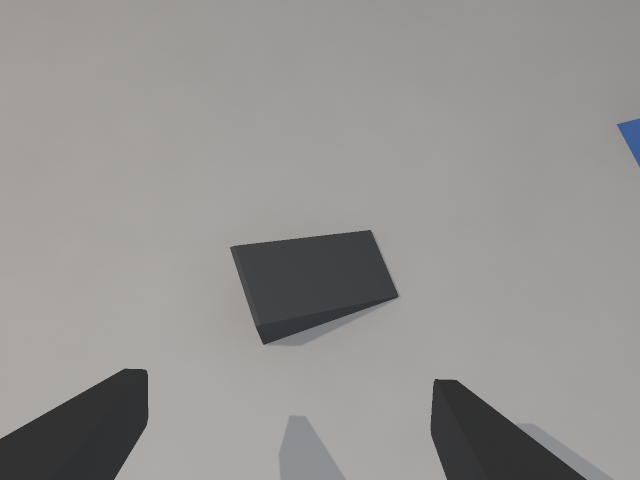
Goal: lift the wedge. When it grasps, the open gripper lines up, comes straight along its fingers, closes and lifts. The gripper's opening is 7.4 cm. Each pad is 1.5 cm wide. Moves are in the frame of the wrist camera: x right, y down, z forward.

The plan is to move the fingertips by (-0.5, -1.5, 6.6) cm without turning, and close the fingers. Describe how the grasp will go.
It slips out of the fingers as they lift.
